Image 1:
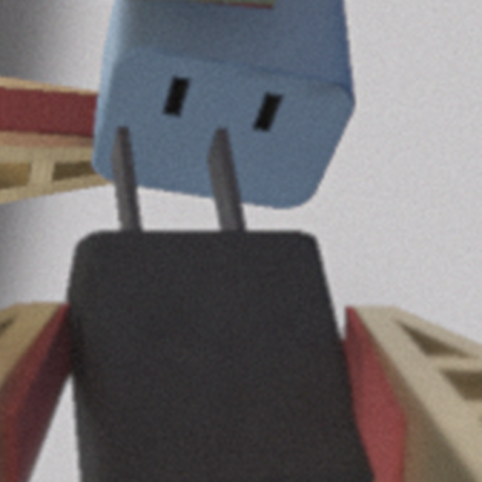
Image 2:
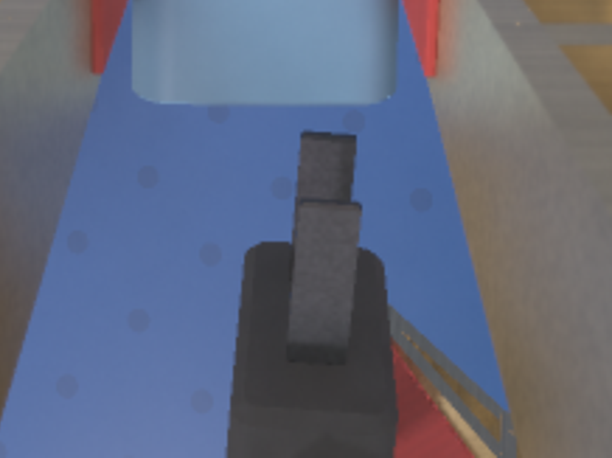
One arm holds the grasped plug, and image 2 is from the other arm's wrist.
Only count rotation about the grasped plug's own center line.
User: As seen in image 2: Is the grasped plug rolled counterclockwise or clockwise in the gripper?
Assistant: counterclockwise
